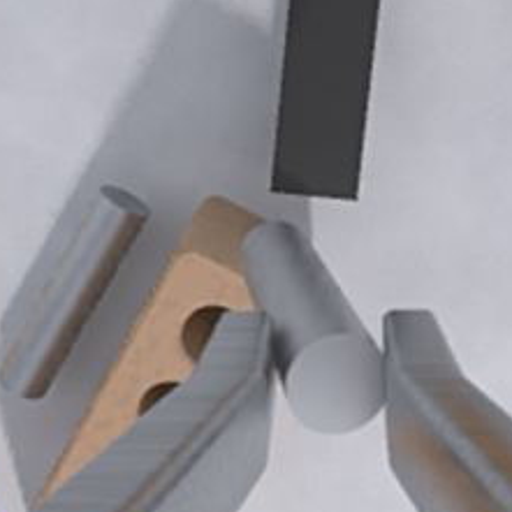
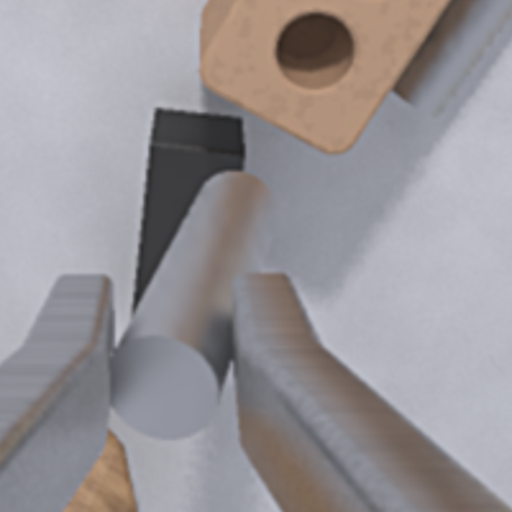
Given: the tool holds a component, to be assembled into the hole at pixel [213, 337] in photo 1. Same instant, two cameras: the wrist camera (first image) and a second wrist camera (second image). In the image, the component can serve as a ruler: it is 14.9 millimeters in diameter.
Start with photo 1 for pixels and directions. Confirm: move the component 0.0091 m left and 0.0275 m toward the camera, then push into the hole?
No. That move goes the wrong way. Tilt the component's tail end 10.6° left and 2.4° away from the camera, pivoting on its tip. Move the component 0.0091 m left and 0.0275 m away from the camera. Then guide it straight in.
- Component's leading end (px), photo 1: (275, 256)
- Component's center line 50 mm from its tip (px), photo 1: (324, 356)
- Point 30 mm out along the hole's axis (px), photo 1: (196, 397)
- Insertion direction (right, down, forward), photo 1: [0.00, -0.18, 0.98]
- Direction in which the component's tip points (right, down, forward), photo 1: [-0.18, -0.18, 0.97]
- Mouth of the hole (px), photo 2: (315, 52)
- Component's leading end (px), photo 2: (237, 210)
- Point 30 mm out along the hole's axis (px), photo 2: (334, 97)
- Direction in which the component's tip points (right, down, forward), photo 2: [0.24, -0.27, 0.93]
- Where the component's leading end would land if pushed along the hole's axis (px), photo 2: (234, 173)
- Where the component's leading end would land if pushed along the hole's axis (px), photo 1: (279, 231)
